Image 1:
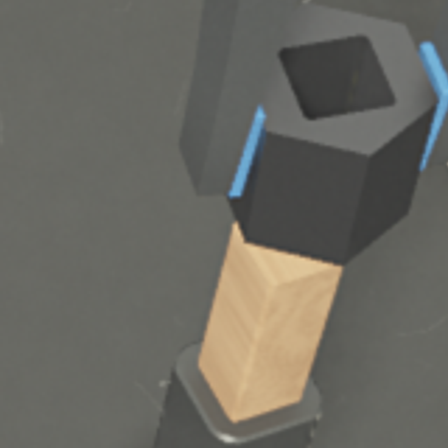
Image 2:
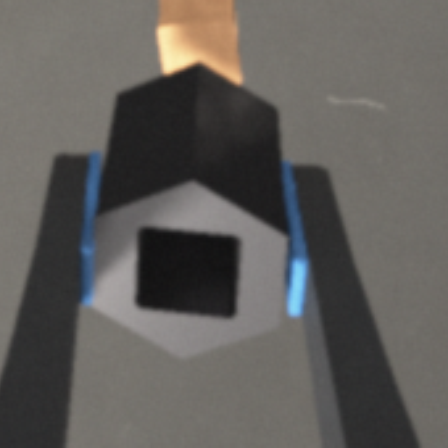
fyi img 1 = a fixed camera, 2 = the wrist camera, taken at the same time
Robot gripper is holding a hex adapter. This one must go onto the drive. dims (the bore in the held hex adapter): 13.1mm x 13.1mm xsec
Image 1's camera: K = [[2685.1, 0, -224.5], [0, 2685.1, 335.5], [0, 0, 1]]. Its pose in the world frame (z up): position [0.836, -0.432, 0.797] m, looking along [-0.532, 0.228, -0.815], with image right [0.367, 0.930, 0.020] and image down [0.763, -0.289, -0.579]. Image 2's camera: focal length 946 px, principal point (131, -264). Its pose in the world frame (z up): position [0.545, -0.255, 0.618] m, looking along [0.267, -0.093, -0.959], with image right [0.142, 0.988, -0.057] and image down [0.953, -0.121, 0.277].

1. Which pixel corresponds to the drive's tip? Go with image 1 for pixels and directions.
(289, 242)
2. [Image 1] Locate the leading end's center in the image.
(310, 192)
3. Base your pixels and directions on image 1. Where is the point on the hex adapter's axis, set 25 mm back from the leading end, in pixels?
(336, 77)
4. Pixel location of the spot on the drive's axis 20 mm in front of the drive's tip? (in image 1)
(313, 158)
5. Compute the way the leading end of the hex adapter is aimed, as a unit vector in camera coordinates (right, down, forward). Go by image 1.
[0.02, 0.58, 0.82]
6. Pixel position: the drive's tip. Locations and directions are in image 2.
(199, 56)
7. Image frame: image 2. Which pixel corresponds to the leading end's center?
(194, 139)
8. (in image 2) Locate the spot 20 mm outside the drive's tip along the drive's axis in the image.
(201, 137)
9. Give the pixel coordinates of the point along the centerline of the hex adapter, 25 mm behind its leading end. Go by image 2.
(187, 271)
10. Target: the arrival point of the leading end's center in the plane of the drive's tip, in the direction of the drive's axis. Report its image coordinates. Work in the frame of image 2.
(193, 72)
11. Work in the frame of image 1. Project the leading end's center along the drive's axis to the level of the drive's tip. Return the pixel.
(290, 261)
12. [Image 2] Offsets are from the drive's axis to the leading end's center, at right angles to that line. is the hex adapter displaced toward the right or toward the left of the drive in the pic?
toward the left
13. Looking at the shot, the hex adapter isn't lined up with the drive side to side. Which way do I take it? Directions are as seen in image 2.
Right
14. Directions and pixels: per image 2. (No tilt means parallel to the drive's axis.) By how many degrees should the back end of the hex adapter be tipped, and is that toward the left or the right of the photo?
2°, toward the right.
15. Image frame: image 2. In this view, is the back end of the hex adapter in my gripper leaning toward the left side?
Yes
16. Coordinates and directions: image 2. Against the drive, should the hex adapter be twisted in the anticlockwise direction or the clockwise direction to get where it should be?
anticlockwise
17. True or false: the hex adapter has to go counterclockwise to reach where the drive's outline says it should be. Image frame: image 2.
True.
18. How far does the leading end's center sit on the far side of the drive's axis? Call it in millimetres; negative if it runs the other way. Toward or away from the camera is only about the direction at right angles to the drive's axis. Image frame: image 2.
+3.2
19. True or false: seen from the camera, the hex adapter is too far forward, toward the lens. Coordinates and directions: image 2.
False
